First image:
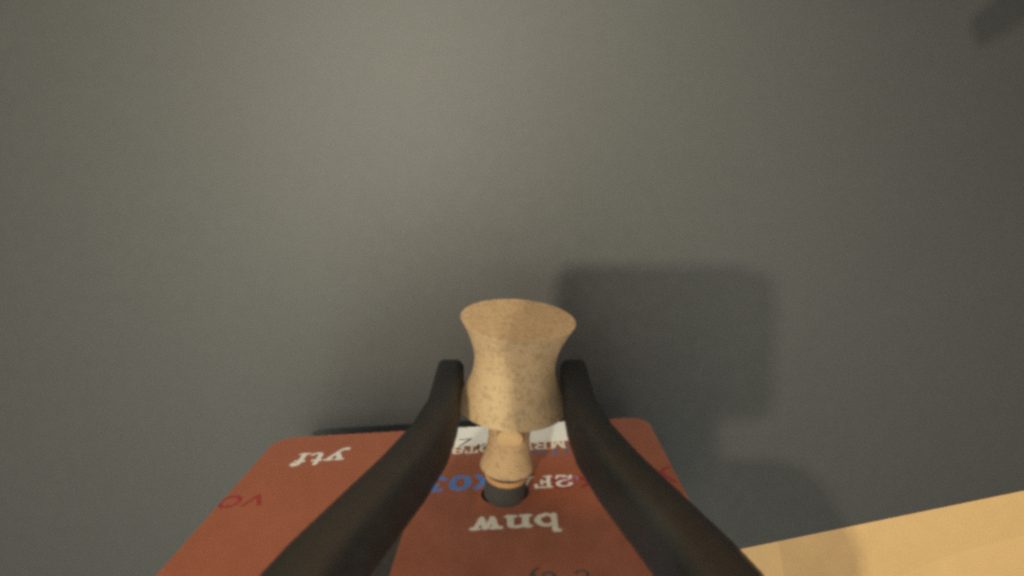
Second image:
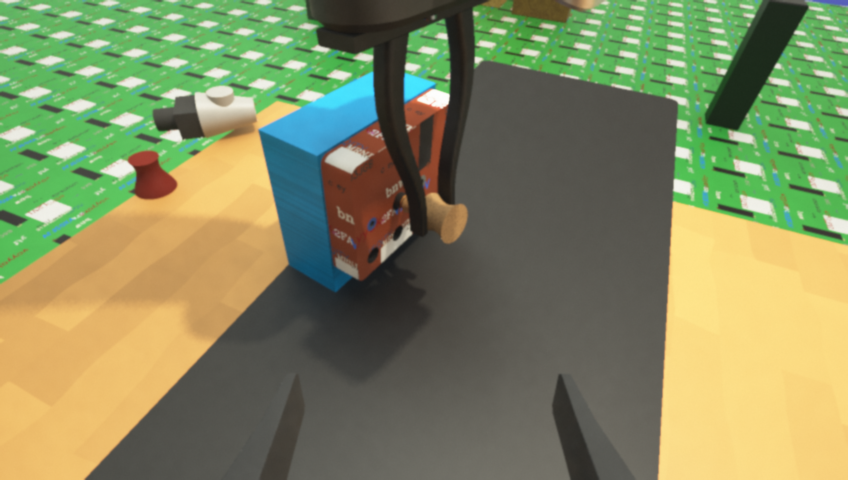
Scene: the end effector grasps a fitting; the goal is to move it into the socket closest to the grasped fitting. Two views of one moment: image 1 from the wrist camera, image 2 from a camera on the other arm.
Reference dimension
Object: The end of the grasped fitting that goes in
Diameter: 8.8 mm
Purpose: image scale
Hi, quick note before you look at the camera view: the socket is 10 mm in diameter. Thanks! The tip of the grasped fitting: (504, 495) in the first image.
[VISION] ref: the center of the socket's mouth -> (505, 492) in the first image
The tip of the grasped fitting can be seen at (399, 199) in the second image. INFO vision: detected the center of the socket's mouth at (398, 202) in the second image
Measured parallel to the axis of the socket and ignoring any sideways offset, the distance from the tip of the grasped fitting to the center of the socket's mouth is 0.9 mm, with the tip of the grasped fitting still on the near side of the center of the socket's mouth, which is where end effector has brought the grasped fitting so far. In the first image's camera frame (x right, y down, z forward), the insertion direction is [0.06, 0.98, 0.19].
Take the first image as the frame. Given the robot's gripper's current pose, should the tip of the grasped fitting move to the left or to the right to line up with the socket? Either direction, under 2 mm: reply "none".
none
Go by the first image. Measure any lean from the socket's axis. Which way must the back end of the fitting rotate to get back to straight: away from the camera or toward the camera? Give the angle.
Away from the camera, 8°
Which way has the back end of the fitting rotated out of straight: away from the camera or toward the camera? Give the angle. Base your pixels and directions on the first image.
Toward the camera, 8°
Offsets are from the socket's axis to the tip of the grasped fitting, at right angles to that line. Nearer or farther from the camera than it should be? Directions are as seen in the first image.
nearer
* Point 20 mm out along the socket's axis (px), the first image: (498, 406)
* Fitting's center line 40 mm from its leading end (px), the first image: (517, 321)
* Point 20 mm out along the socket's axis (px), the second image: (426, 215)
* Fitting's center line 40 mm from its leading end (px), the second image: (453, 223)
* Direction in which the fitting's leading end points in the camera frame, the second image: [-0.75, -0.38, 0.55]
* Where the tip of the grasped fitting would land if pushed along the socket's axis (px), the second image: (398, 198)
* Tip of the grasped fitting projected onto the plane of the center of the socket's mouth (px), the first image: (504, 498)
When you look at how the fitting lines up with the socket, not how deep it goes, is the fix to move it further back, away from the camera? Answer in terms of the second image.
Yes
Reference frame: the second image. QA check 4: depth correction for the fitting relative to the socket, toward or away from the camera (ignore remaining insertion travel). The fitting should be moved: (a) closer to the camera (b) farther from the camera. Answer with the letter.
b
